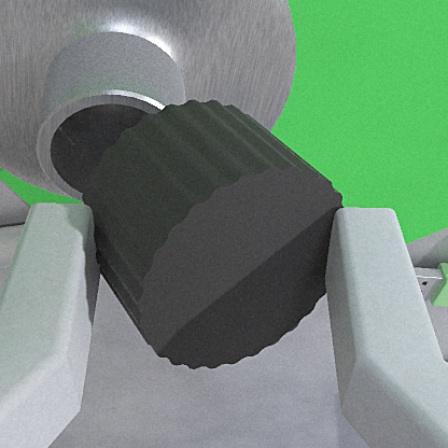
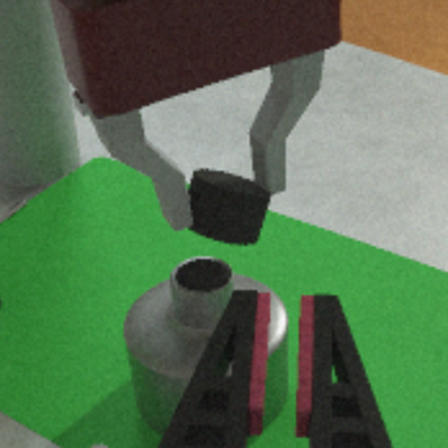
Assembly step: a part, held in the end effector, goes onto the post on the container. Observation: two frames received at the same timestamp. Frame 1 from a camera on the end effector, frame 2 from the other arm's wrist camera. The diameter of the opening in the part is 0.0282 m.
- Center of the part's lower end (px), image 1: [181, 198]
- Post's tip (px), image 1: [114, 155]
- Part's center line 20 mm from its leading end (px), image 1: [247, 271]
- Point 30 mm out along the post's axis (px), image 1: [110, 288]
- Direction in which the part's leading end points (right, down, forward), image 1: [-0.50, -0.54, 0.68]
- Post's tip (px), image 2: [201, 274]
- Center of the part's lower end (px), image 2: [219, 230]
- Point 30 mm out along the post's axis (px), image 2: [196, 213]
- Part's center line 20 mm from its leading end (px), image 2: [232, 184]
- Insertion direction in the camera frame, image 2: [0.00, 0.74, 0.68]
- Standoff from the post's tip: 16.0 mm
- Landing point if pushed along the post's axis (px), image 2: [221, 261]
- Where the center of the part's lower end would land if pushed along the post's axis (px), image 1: [176, 134]
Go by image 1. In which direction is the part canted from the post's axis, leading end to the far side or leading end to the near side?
Far side
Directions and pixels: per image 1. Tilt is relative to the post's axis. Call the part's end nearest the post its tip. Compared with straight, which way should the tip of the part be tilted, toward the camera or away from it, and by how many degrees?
Toward the camera, 10.0°
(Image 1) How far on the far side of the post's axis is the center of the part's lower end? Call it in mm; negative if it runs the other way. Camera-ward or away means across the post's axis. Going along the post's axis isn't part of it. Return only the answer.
-4.5
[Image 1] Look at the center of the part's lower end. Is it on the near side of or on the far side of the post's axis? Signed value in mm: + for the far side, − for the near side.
-4.5
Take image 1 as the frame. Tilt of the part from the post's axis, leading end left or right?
Left
